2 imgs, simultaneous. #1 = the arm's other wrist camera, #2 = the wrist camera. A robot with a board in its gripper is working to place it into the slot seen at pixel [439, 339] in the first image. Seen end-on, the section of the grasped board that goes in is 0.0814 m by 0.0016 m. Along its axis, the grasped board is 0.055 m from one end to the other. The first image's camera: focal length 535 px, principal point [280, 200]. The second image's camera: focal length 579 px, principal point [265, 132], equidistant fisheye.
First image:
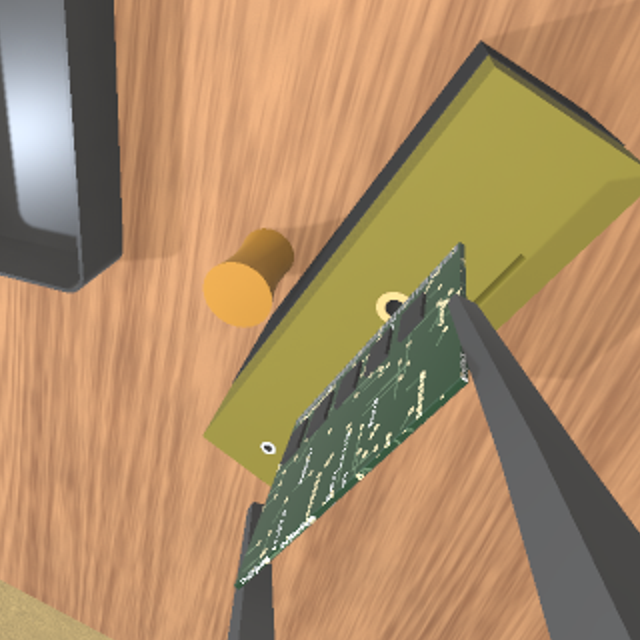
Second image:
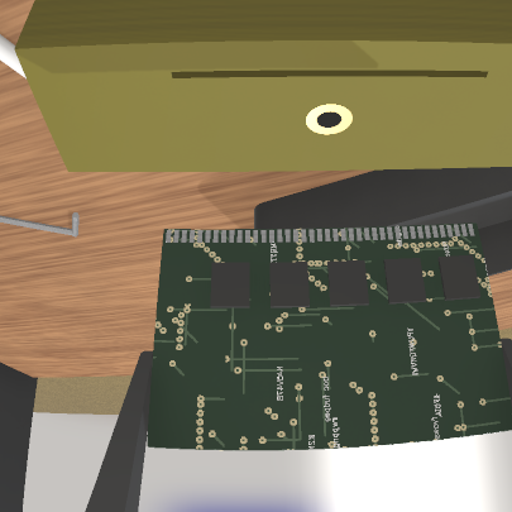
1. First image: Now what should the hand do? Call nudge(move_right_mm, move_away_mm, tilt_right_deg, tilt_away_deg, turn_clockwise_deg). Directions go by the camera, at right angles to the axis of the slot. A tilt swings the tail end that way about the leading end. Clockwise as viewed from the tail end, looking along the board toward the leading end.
nudge(20.3, 14.9, 0, 0, 0)
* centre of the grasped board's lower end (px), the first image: [370, 342]
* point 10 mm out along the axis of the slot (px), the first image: [438, 357]
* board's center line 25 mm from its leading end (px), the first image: [356, 400]
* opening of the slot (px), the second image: [334, 73]
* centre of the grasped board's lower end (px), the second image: [324, 229]
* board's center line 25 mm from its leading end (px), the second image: [330, 321]
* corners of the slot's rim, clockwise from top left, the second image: [175, 71], [484, 71], [482, 77], [176, 78]
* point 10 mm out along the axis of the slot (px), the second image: [338, 102]
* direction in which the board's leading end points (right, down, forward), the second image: [-0.01, -0.78, 0.63]
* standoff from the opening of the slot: 30.4 mm
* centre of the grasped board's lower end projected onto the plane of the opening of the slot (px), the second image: [316, 135]
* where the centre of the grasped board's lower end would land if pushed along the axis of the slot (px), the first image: [383, 291]
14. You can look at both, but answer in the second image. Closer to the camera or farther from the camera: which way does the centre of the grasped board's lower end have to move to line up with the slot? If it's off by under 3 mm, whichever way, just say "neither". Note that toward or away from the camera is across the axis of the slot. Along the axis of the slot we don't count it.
closer
